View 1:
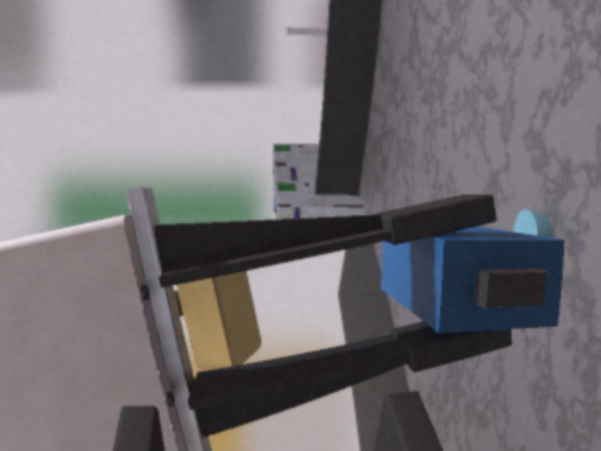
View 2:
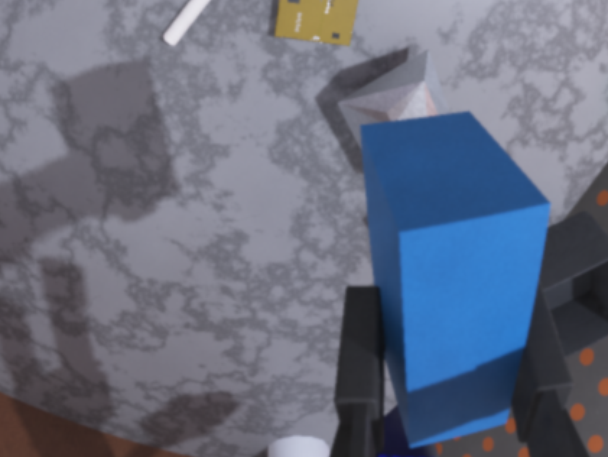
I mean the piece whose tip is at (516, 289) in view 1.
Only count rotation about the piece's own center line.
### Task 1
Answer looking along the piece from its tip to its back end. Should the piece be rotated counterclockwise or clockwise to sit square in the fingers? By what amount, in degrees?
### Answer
Counterclockwise, 12°
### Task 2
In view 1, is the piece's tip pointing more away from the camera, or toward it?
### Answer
Toward
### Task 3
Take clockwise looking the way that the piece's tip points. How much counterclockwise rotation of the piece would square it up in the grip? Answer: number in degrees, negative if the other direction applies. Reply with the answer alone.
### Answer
-12
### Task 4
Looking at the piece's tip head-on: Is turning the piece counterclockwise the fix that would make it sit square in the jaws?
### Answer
Yes
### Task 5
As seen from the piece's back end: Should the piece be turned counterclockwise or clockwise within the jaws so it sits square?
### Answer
Clockwise
